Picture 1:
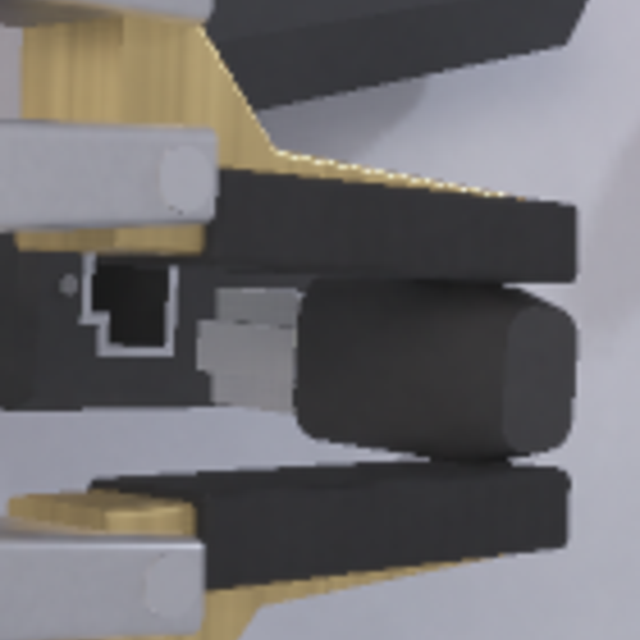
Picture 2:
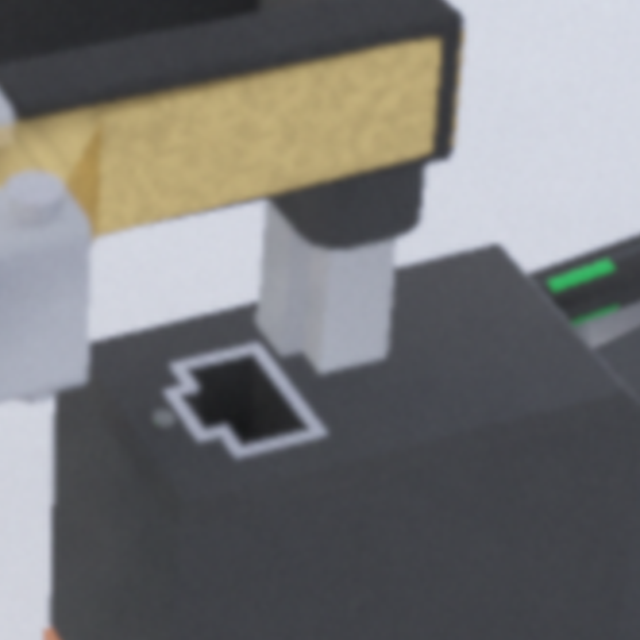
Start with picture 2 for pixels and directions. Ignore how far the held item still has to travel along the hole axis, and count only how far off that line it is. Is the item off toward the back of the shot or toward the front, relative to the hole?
Toward the front
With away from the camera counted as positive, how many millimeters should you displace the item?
2 mm
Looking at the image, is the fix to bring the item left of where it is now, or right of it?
The fix is to bring it left.
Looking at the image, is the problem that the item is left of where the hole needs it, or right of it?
It's right of it.
